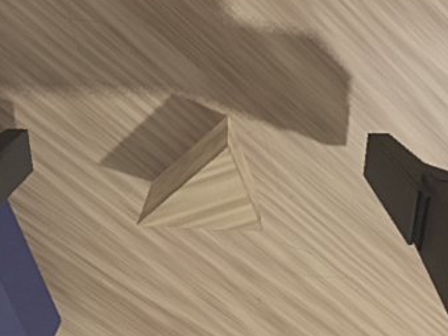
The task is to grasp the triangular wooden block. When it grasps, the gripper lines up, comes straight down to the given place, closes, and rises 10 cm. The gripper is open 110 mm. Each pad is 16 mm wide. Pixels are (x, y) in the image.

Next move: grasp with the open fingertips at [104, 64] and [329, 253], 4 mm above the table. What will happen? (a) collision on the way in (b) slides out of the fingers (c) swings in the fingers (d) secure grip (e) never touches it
d
